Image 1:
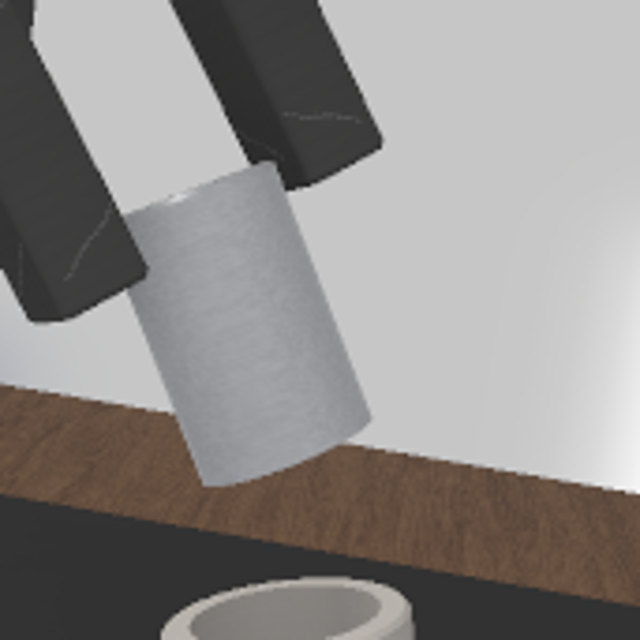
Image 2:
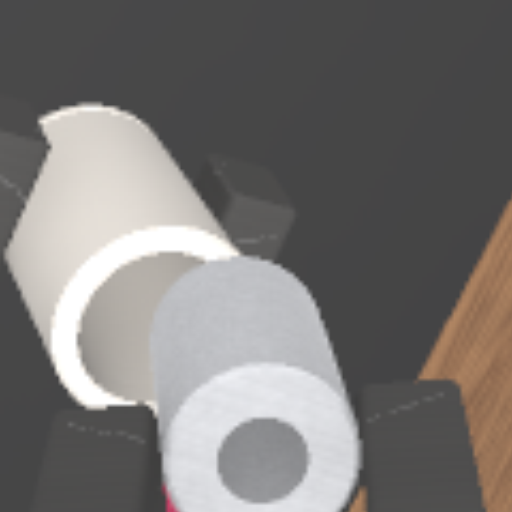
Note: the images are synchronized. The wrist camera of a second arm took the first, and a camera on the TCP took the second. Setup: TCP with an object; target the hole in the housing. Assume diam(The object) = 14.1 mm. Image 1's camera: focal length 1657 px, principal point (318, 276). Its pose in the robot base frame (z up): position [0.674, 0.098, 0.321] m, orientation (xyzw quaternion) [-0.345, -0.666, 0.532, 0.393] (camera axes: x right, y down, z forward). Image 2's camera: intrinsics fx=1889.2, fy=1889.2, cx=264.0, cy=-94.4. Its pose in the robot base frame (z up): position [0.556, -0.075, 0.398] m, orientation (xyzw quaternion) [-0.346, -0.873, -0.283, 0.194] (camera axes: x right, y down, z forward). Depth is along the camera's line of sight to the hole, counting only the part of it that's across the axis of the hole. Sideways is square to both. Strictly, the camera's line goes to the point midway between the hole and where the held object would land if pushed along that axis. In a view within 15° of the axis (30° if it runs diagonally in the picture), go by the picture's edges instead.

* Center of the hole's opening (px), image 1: (285, 615)
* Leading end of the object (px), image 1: (287, 449)
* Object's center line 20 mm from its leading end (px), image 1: (193, 209)
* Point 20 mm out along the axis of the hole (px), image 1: (255, 353)
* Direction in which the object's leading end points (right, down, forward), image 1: [0.36, 0.93, 0.08]
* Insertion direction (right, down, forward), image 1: [0.11, 0.99, 0.11]
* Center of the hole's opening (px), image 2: (158, 327)
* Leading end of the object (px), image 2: (236, 338)
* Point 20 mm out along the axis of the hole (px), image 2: (229, 450)
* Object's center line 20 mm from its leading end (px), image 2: (260, 450)
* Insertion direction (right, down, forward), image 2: [-0.33, -0.27, 0.90]
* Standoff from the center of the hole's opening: 11.4 mm
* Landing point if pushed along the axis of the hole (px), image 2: (195, 275)
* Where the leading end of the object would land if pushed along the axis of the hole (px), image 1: (303, 591)
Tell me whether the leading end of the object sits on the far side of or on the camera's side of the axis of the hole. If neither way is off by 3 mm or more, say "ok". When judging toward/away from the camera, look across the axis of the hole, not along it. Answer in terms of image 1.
Far side
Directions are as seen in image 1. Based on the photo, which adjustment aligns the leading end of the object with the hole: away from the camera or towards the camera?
Towards
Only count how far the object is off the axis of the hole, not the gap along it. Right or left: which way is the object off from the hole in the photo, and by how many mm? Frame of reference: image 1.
Right, 1.6 mm
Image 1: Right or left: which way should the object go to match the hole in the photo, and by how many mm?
Left, 1.6 mm
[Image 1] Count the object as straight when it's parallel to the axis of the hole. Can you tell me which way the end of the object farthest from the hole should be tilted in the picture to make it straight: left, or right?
Right
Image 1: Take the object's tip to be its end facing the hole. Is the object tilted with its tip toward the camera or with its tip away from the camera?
It's tilted 2° with its tip toward the camera.
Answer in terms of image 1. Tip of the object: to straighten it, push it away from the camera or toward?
Away
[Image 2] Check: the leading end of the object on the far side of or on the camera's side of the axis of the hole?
Camera's side
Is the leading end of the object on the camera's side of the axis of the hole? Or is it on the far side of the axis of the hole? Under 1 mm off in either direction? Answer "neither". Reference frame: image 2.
Camera's side
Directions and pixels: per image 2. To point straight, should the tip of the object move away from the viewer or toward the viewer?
toward
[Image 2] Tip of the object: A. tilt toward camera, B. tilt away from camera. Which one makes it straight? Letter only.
A
